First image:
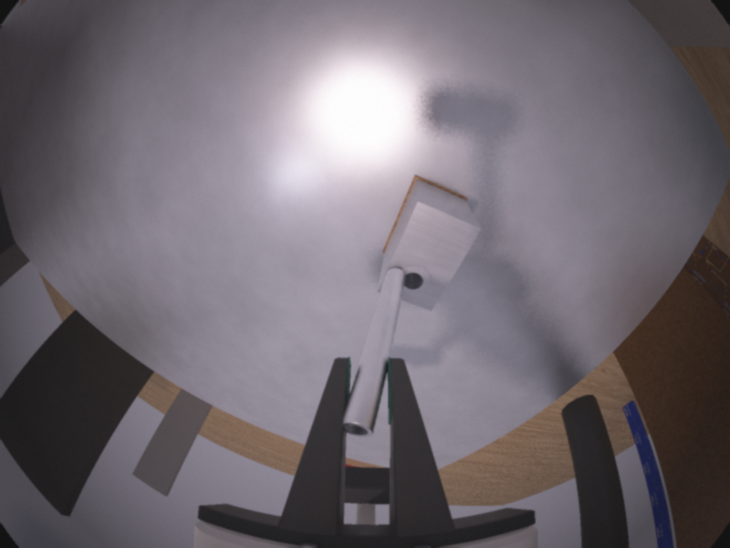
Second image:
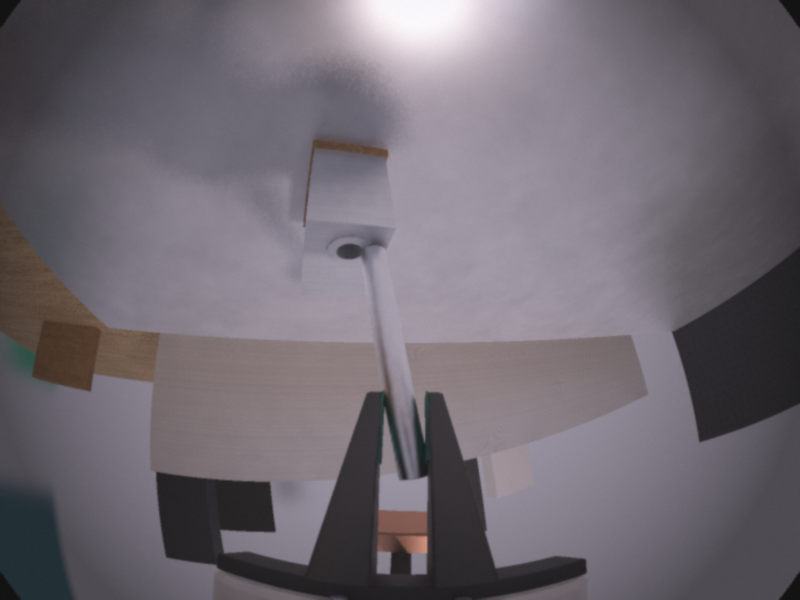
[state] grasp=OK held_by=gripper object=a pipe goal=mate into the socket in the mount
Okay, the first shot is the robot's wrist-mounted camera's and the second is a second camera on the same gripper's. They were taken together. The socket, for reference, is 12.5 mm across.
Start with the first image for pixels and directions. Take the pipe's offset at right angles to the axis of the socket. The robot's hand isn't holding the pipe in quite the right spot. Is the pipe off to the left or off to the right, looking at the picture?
It's off to the left.

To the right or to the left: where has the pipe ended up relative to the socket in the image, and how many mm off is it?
To the left, 11 mm

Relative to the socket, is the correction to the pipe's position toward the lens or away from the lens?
Away from the lens

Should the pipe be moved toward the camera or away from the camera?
away from the camera

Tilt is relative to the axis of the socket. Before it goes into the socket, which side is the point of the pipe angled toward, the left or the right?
It's angled toward the right.
